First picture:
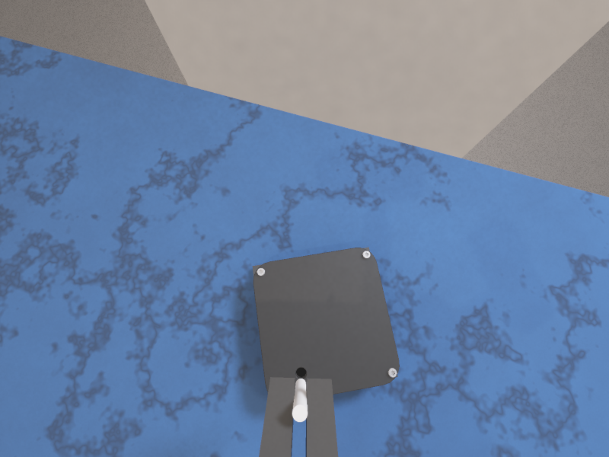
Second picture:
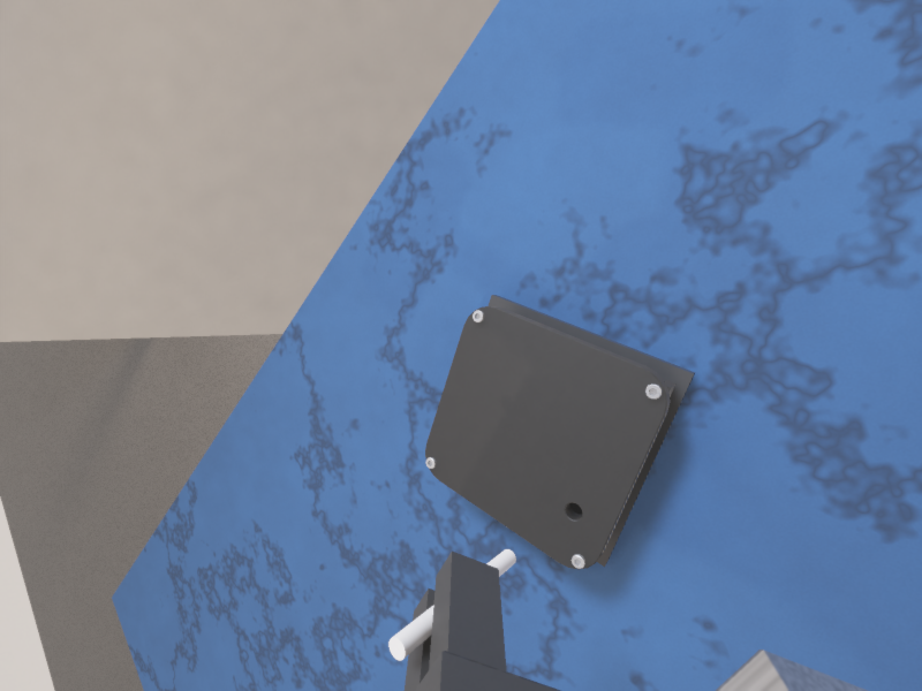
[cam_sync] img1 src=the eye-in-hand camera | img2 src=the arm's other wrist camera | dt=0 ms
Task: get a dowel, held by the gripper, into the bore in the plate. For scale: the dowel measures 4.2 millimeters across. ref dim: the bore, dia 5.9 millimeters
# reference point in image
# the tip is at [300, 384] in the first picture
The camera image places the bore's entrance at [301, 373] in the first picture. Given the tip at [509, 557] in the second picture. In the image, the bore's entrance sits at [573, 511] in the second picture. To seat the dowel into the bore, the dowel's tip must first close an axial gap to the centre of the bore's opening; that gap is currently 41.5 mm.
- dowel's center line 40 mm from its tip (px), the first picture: [300, 410]
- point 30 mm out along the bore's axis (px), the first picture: [301, 387]
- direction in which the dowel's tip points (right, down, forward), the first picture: [-0.01, 0.31, 0.95]
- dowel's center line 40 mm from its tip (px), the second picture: [407, 640]
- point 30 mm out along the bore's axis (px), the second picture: [538, 549]
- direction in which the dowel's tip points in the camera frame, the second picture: [0.58, -0.02, 0.81]
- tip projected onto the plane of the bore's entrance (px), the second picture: [563, 503]
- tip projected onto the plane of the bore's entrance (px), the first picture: [301, 365]
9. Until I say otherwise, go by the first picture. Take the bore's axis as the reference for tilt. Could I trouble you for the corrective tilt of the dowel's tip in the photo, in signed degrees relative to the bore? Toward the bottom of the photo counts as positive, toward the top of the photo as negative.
-3°
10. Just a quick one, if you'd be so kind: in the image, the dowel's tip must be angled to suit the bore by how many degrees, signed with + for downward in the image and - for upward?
-3°
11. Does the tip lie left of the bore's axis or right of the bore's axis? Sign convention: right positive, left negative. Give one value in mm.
-0.1
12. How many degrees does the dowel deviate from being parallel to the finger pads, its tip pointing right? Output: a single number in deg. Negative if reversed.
0
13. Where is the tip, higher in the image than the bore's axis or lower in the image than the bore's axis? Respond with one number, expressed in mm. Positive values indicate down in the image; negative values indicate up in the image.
-4.1
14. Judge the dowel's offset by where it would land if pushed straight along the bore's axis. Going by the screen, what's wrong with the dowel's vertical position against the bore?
It's high
